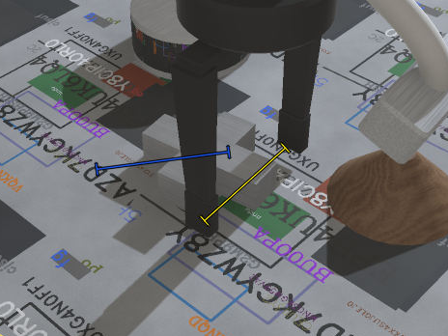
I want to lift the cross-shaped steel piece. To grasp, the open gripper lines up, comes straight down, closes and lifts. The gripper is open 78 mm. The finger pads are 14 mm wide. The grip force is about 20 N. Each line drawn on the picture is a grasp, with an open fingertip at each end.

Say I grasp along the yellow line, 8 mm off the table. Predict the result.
It's held firmly, and lifts cleanly.
